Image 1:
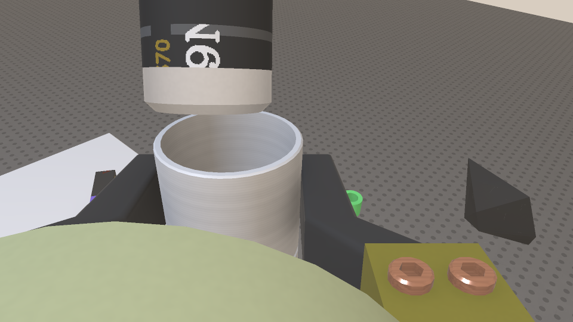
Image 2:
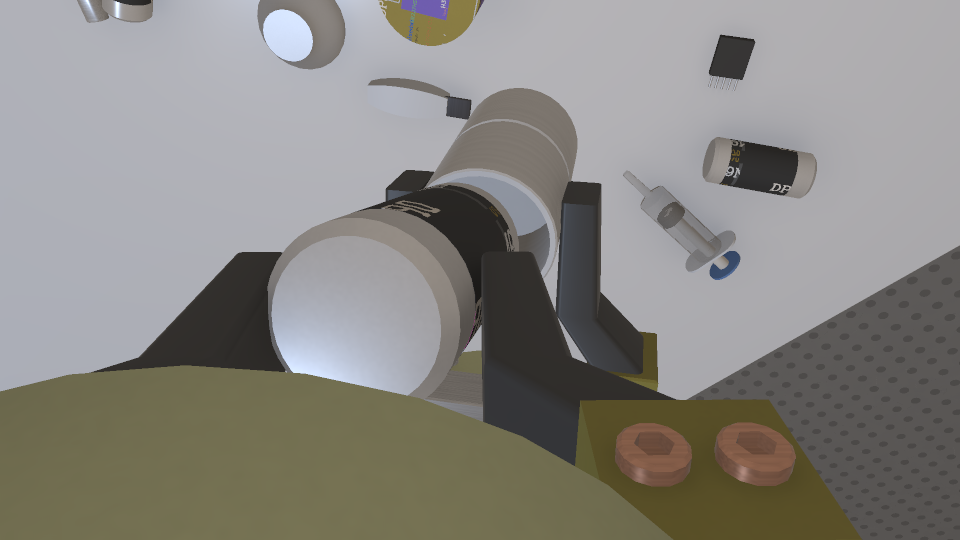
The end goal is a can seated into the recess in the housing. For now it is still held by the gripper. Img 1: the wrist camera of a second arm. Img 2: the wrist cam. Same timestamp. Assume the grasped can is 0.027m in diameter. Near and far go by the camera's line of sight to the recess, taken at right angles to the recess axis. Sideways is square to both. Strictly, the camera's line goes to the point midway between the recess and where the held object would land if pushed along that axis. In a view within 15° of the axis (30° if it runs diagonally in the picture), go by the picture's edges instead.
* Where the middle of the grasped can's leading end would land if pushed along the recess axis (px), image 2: (463, 232)
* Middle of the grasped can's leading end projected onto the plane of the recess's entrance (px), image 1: (211, 134)

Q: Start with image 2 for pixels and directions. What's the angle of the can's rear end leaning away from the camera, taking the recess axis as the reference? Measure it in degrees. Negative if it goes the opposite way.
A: -18

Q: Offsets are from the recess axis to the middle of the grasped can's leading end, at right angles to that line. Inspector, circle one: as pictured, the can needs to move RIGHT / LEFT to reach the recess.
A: Right

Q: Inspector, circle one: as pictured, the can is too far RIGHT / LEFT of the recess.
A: Left
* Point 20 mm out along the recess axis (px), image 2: (461, 288)
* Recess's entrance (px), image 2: (481, 239)
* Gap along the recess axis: 5.8 mm
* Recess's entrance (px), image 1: (229, 136)
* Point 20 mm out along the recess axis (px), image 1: (224, 47)
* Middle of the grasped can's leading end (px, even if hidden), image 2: (457, 245)
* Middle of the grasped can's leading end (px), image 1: (209, 110)
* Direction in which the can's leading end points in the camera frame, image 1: [-0.02, 0.98, 0.20]
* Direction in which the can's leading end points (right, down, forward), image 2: [0.19, -0.21, 0.96]
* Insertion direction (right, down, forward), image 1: [-0.02, 0.86, 0.51]
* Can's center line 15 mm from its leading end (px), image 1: (208, 39)
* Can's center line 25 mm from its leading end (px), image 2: (425, 270)

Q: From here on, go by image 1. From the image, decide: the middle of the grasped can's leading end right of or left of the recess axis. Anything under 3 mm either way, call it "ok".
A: Left

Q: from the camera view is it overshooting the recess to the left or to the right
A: to the left
